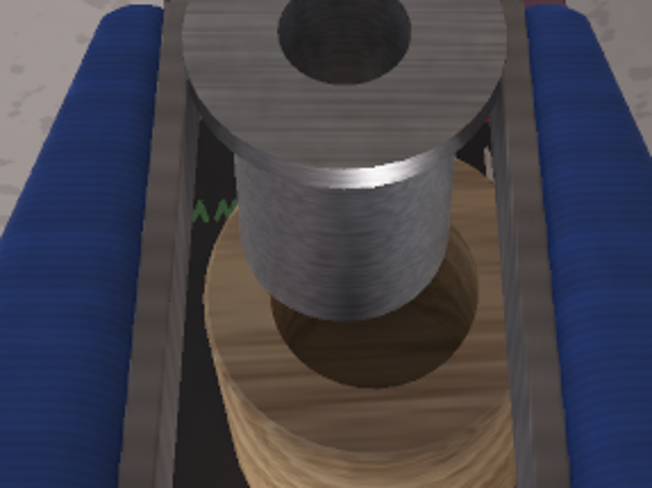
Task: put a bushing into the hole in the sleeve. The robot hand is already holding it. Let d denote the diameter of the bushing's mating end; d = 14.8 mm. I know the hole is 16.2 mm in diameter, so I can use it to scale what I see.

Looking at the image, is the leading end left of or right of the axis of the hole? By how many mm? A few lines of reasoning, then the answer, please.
Leading end at [344, 225], hole at [374, 286]
Gap along the axis ≈ 13.4 mm
Pushed straight in, it lands at [352, 309]
Its miss has a component of 23.6 px left
Scale that way ≈ 12.98 px/mm
Offset = 23.6 / 12.98 = 1.8 mm
So: 1.8 mm left
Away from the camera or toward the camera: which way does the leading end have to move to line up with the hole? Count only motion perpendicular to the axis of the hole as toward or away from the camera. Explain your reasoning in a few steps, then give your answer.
Leading end at [344, 225], hole at [374, 286]
Gap along the axis ≈ 13.4 mm
Pushed straight in, it lands at [352, 309]
Its miss has a component of 21.0 px toward the camera
Scale that way ≈ 12.21 px/mm
Offset = 21.0 / 12.21 = 1.7 mm
So: away
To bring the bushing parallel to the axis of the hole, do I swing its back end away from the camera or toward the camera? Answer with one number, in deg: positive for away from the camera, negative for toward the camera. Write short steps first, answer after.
If it were straight, the bushing would be seen about 28° from end-on
It's seen about 31° from end-on
Its back end leans 31 - 28 = 3° away from the camera, so its leading end points toward the camera
So: -3
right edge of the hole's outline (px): [478, 277]
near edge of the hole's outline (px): [382, 388]
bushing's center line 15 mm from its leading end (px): [344, 100]
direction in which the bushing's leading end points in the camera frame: [0.00, 0.71, 0.70]
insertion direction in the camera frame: [0.04, 0.67, 0.74]
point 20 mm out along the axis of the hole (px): [365, 154]
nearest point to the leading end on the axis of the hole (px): [368, 201]
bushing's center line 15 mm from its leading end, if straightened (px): [334, 112]
